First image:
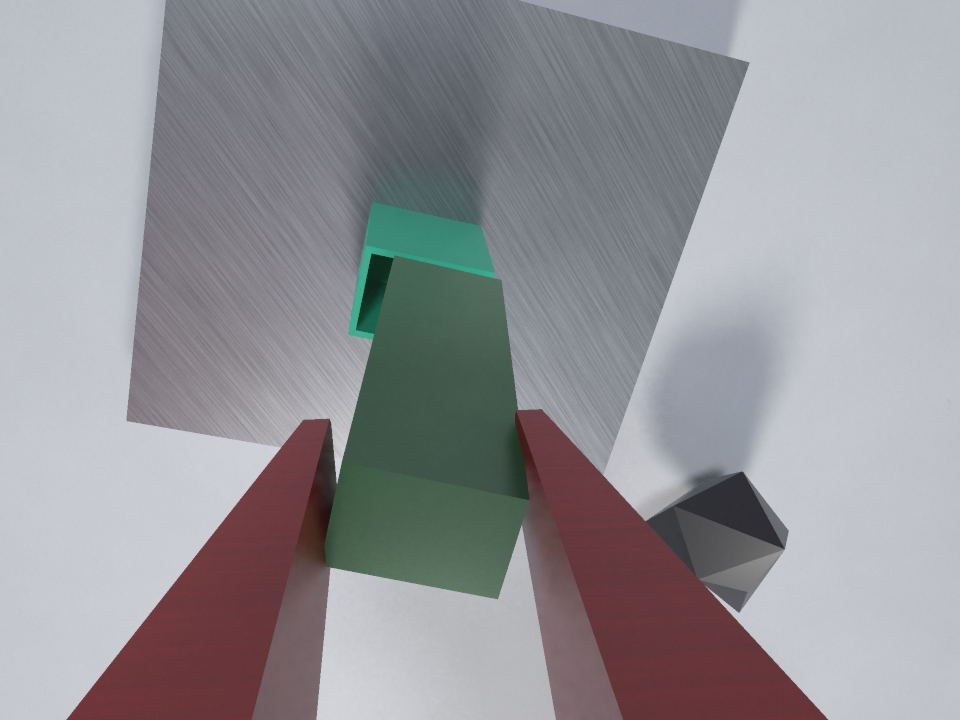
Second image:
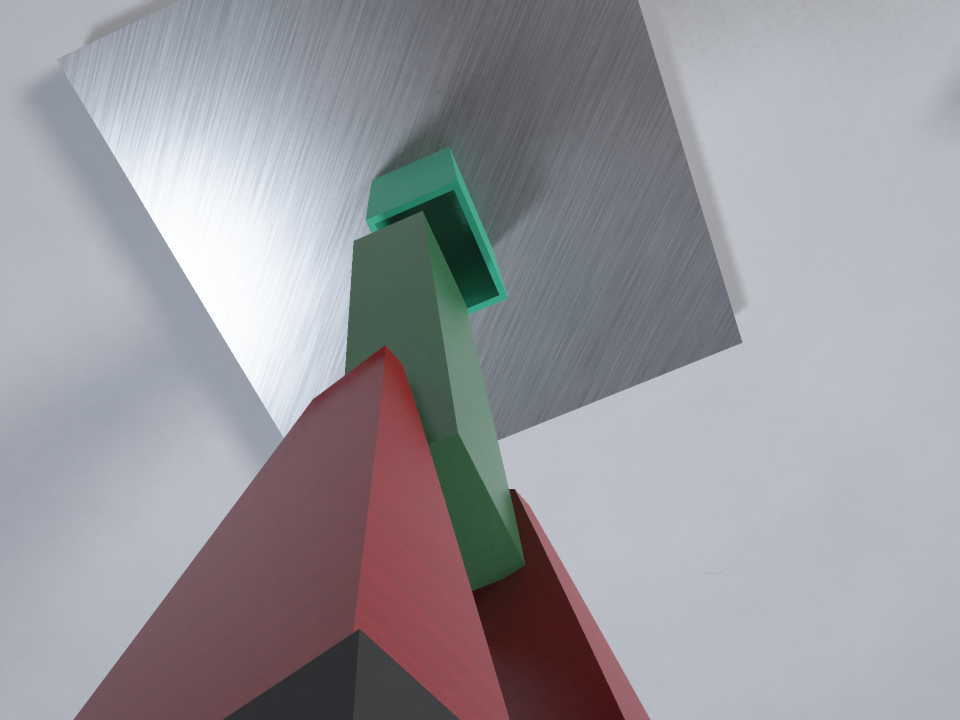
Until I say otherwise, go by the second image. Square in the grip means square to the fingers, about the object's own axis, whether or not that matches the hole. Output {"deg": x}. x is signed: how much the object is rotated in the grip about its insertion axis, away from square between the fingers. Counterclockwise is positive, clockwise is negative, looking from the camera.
{"deg": -14}
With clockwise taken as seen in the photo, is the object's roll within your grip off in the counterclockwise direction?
No
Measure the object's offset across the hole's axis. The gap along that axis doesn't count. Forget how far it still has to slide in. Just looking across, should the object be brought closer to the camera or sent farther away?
farther away
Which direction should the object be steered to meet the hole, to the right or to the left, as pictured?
It should be steered to the right.
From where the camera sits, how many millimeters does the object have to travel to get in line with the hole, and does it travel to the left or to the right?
5.8 mm, to the right
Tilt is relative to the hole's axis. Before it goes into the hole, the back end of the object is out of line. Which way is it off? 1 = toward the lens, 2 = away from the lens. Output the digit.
2
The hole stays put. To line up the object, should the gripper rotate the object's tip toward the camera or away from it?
Rotate the tip 3° away from the camera.
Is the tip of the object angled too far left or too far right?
Too far left
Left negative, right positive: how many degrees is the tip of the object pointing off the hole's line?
-2°
